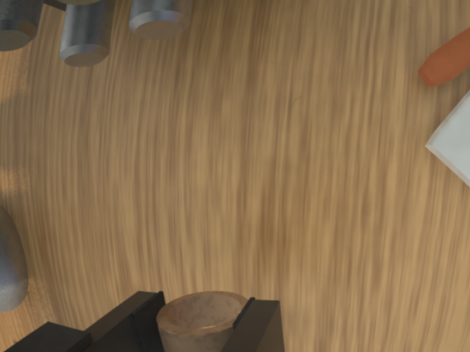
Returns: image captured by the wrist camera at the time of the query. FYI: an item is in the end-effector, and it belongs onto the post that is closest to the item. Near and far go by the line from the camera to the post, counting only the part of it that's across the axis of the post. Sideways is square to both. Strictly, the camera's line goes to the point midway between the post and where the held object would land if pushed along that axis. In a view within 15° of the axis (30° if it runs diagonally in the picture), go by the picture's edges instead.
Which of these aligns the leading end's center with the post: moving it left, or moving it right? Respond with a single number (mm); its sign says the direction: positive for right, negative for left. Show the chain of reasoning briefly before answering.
Leading end at (203, 310), post at (158, 30)
Gap along the axis ≈ 79.3 mm
Pushed straight on, it lands at (181, 26)
Its miss has a component of 22.3 px right
Scale that way ≈ 3.52 px/mm
Offset = 22.3 / 3.52 = 6.3 mm
So: -6.3
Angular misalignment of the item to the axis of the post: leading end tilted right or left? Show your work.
Leading end at (203, 310)
10 mm back along its center line: (209, 339)
If it were straight, that would be at (211, 339)
The difference has a component of 1.3 px left
At about 3.23 px/mm, that's 1.3 / 3.23 = 0.4 mm
Its tail end leans asin(0.4 / 10) = 2° that way, so its leading end points right
So: Right
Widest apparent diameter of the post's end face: 48 px
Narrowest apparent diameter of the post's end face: 19 px
